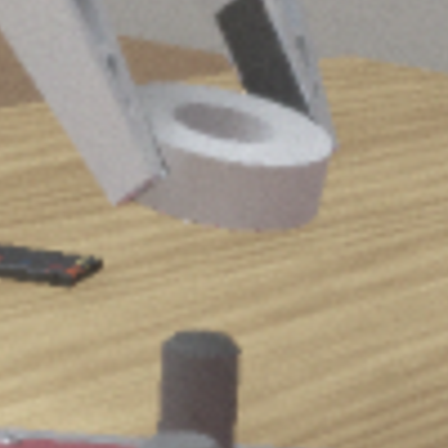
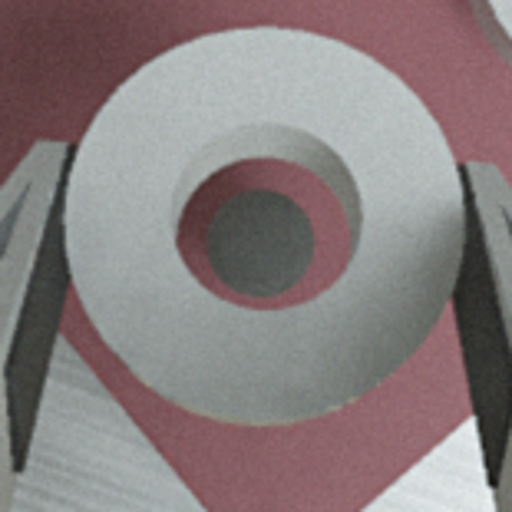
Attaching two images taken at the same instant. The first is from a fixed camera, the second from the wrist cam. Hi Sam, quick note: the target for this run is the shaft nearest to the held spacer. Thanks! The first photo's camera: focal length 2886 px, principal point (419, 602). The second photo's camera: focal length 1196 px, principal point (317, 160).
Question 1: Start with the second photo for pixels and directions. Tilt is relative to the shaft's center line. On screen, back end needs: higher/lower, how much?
Lower, 11°
